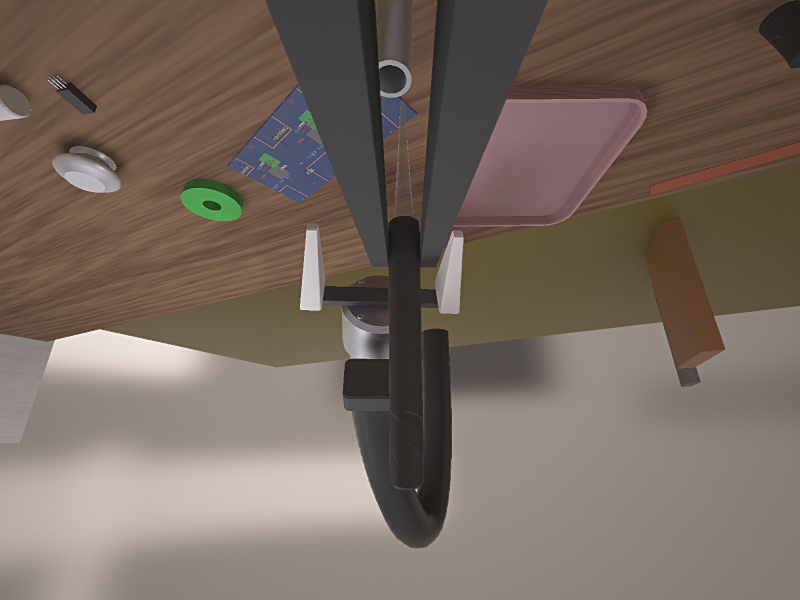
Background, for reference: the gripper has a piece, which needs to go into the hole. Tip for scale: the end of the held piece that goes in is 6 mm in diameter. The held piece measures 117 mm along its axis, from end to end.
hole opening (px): (390, 80)
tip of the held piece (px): (402, 102)
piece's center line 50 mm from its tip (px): (404, 253)
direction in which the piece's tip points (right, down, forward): [-0.01, -0.99, 0.12]
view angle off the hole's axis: 41°

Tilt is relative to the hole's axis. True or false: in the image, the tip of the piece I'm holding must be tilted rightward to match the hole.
True

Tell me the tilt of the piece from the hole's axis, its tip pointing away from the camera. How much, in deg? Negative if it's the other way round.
-10

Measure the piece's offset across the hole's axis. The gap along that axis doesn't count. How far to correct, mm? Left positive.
4.1 mm

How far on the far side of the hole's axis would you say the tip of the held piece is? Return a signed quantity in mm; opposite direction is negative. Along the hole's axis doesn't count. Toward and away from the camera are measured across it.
0.4

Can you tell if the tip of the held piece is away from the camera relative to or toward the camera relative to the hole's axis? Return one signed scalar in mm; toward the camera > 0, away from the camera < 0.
-0.4
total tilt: 11°
